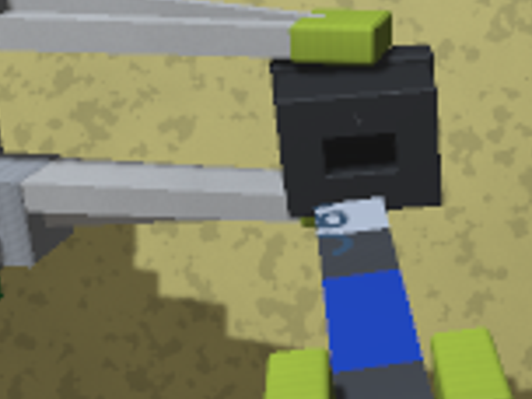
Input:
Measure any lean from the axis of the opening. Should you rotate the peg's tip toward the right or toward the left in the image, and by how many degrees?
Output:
Toward the right, 2°
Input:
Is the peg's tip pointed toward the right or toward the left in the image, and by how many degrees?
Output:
Toward the left, 2°
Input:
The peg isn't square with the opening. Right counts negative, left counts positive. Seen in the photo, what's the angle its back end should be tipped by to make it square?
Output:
2°
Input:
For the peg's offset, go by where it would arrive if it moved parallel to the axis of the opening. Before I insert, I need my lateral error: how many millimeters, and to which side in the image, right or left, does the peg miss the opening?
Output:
2.7 mm, left
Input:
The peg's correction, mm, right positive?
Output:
2.7 mm
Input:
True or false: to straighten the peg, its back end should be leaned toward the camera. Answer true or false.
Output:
true
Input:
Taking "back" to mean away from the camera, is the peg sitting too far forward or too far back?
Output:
too far back
